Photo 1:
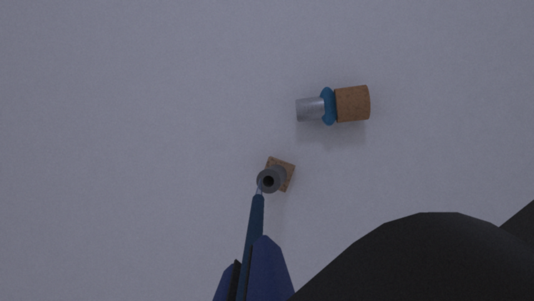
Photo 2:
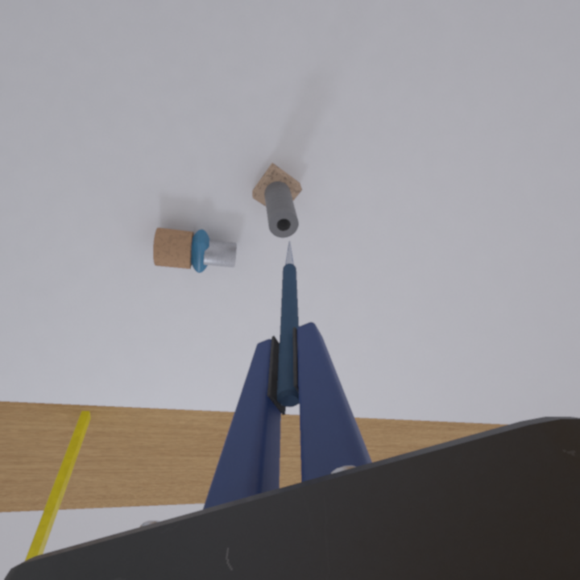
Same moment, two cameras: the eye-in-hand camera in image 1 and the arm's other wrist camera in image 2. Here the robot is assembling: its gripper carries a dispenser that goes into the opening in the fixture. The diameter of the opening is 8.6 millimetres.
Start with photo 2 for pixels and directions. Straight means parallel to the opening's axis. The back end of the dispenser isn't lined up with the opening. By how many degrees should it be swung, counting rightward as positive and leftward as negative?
+4°
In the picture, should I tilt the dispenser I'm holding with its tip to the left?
Yes
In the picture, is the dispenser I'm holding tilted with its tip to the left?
No
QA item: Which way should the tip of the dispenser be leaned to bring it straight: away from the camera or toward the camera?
The tip should be leaned 14° toward the camera.
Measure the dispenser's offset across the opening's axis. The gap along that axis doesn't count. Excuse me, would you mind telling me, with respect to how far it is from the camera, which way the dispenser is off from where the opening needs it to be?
Too far from the camera
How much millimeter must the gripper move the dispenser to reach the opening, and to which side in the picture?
1.4 mm to the left
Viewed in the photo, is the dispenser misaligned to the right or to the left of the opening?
Right
